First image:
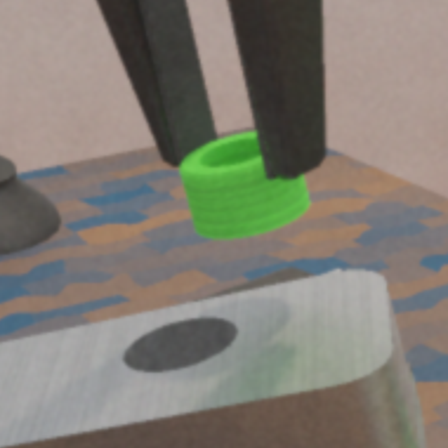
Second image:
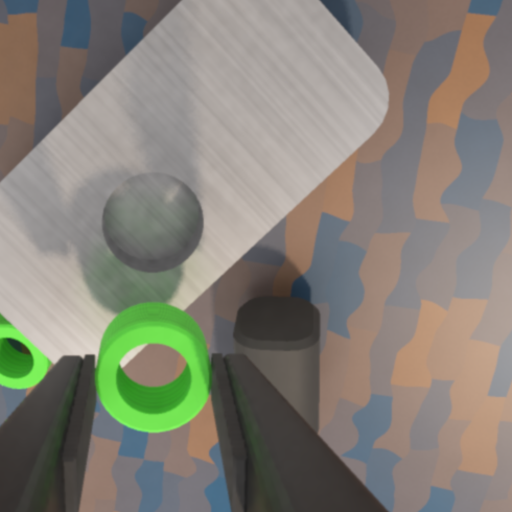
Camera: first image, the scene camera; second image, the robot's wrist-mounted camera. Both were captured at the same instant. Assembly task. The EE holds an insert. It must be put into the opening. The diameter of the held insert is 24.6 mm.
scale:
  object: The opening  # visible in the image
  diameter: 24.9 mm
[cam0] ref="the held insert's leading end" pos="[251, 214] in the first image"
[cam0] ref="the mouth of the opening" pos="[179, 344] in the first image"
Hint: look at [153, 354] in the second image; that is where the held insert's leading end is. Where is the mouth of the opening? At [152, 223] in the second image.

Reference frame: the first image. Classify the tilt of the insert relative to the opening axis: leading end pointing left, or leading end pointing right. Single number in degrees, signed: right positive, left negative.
-1

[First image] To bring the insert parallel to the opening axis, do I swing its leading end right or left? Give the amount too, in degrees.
right, 1°

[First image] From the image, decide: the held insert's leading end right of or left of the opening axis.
right

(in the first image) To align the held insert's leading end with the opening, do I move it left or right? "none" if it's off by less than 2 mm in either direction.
left

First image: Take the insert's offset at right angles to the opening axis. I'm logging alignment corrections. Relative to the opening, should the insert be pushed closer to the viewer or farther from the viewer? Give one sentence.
It should be pushed closer to the viewer.

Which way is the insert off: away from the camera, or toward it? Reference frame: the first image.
away

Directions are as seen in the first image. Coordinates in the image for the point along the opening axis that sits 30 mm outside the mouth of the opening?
[141, 217]

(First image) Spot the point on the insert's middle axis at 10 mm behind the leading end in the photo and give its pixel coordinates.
[241, 172]

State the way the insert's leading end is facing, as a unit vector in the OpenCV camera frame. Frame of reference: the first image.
[0.32, 0.88, 0.34]

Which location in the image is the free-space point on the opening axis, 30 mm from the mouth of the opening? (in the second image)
[157, 248]

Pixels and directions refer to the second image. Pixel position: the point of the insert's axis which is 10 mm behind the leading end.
[153, 370]

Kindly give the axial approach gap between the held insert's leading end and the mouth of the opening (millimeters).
18 mm

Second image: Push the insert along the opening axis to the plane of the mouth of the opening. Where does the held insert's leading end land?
[151, 329]

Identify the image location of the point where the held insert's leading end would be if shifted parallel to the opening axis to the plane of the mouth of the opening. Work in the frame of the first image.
[272, 289]
